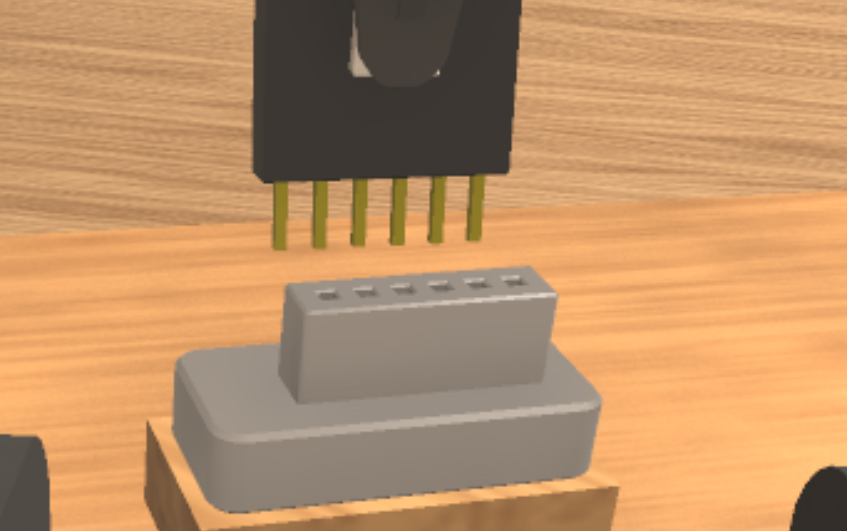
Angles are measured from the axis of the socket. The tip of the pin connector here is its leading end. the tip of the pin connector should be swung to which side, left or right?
left
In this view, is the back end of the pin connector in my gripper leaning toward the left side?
Yes
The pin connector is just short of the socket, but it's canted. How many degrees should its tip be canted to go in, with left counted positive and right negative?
+4°
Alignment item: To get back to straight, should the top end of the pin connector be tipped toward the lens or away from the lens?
The top end should be tipped 9° toward the lens.
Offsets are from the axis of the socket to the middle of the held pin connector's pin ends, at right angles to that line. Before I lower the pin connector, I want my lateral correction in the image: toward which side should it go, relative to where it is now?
The right.
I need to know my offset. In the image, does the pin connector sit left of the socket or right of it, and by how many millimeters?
Left of it, 6.3 mm
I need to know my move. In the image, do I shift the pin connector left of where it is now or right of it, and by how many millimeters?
Right of it, 6.3 mm
